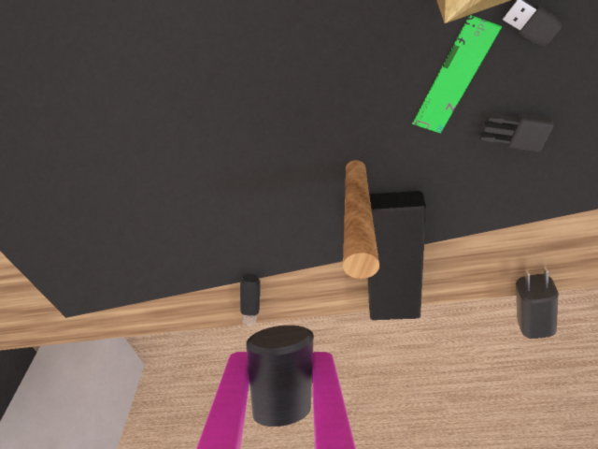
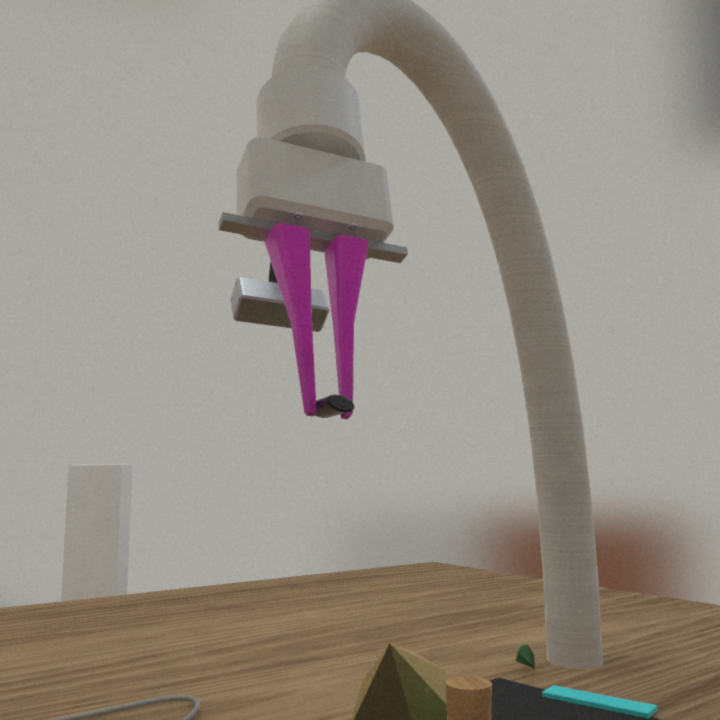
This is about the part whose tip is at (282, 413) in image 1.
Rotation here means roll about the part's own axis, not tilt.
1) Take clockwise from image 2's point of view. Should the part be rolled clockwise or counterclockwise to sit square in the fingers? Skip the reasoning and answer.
counterclockwise
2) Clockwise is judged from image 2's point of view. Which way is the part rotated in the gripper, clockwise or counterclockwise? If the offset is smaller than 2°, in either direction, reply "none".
clockwise
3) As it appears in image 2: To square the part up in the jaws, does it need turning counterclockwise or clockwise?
counterclockwise
